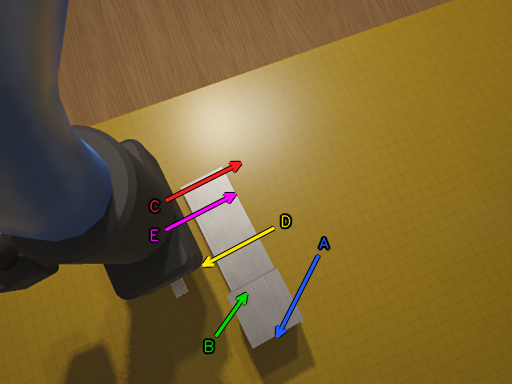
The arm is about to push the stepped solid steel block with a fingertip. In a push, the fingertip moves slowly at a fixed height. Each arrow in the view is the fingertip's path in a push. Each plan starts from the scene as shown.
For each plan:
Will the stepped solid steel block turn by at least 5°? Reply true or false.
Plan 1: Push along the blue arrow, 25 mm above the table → true
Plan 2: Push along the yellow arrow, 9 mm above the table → true
